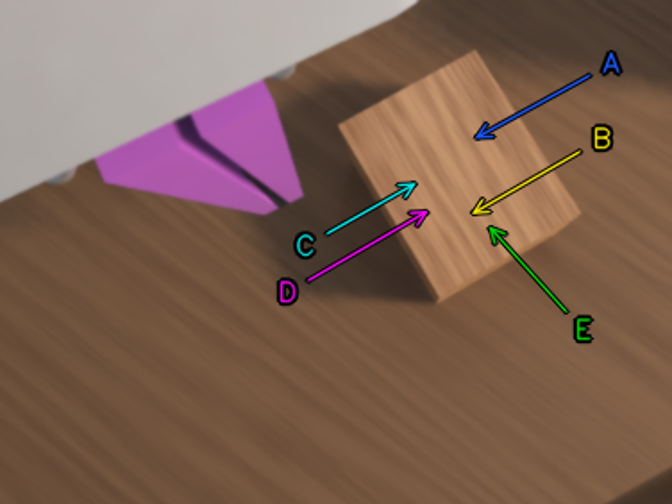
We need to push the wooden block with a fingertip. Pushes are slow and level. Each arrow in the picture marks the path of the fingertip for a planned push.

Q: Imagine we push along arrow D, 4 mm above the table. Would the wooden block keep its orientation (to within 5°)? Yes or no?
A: Yes
